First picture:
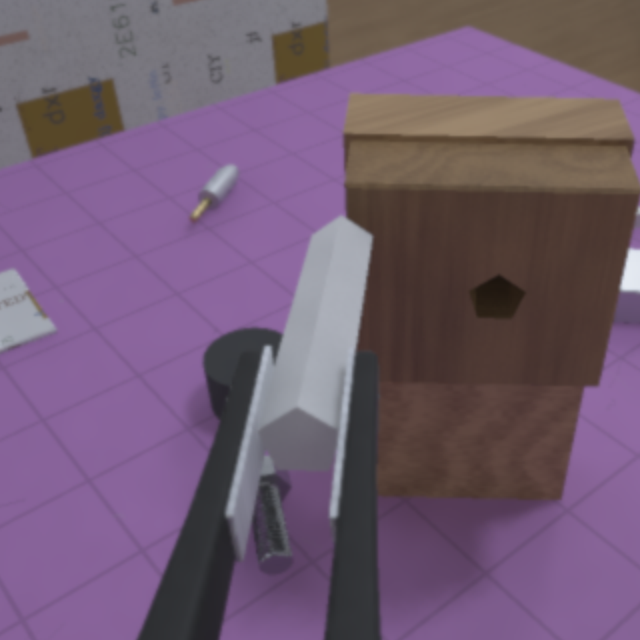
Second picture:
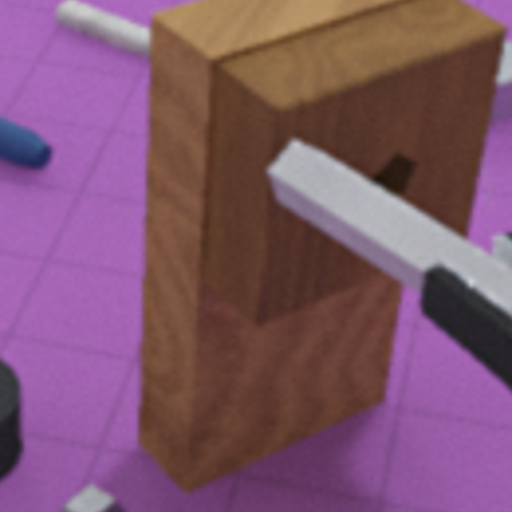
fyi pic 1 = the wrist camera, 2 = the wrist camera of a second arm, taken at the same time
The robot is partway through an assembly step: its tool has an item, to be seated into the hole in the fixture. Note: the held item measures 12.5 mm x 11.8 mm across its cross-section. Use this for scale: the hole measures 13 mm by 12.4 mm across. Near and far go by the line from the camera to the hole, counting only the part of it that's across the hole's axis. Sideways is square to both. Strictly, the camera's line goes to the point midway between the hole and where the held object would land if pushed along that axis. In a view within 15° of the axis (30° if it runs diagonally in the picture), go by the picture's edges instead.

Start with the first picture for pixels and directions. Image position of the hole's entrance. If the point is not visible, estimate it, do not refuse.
(496, 299)
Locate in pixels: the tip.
(342, 244)
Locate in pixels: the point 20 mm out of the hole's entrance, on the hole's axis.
(502, 356)
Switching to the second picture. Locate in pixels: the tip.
(294, 170)
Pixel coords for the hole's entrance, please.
(393, 179)
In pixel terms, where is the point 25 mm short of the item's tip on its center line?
(377, 223)
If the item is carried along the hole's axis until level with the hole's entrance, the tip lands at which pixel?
(273, 154)
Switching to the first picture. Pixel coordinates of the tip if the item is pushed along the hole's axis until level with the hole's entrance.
(345, 227)
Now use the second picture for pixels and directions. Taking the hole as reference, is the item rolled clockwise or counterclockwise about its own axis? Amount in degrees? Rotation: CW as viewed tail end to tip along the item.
1° counterclockwise
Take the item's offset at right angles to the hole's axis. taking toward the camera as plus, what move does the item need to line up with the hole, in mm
-37 mm
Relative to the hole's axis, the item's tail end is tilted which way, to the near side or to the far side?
near side
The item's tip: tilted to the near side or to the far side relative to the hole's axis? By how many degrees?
5° to the far side
